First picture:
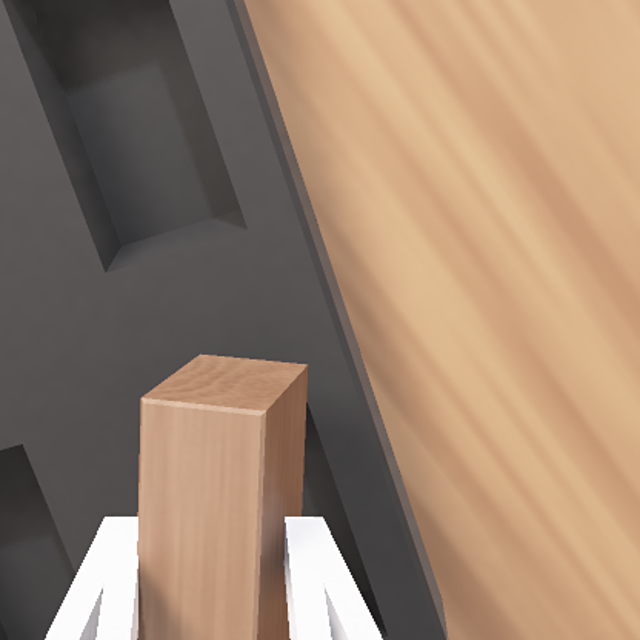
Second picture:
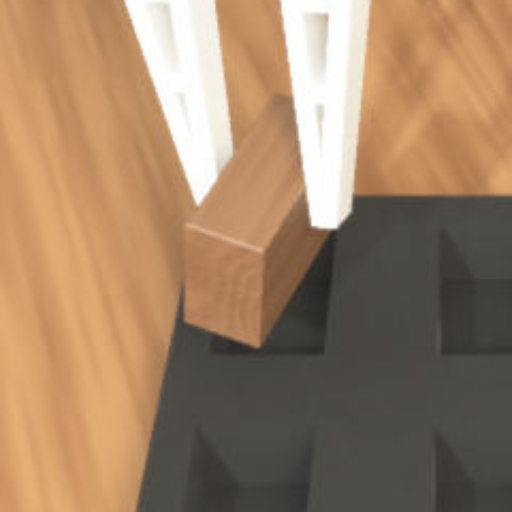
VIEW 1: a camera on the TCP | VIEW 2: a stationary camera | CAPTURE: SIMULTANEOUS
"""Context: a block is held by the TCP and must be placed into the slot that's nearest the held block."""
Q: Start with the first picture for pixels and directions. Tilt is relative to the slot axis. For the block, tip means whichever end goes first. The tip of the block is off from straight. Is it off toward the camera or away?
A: away

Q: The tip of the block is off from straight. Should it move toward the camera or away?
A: toward

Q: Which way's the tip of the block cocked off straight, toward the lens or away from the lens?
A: Away

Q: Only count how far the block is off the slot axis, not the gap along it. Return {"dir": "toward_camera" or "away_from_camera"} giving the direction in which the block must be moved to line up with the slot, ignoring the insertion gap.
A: {"dir": "away_from_camera"}

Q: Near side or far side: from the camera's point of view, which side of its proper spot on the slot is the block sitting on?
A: Near side

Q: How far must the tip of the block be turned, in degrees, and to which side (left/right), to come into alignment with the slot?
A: 11 degrees, left

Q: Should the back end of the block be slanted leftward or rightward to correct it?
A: It should be slanted rightward.

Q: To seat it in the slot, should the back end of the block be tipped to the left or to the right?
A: right

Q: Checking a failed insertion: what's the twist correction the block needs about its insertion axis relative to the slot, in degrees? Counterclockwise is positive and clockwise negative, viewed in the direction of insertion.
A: 19°

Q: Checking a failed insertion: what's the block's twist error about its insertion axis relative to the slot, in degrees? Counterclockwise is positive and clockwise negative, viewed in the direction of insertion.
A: -19°

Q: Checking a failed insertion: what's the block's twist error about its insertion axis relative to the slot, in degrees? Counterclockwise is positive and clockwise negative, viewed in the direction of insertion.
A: -19°

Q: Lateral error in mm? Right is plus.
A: -3.8 mm
